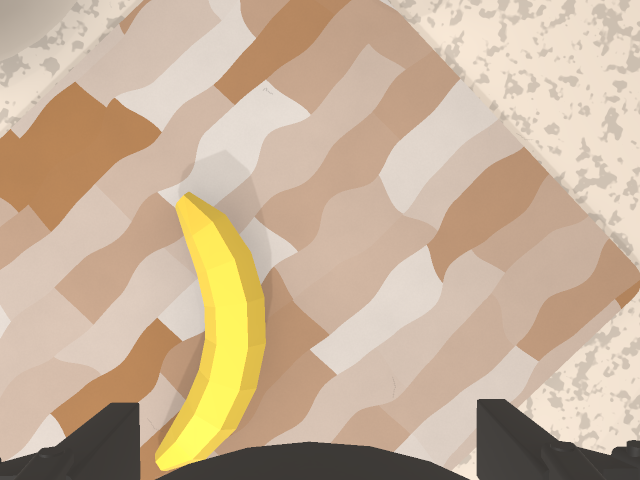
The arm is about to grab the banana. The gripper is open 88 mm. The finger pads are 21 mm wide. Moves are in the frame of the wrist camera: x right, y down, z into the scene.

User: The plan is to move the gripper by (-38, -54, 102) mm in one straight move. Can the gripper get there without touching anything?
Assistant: Yes
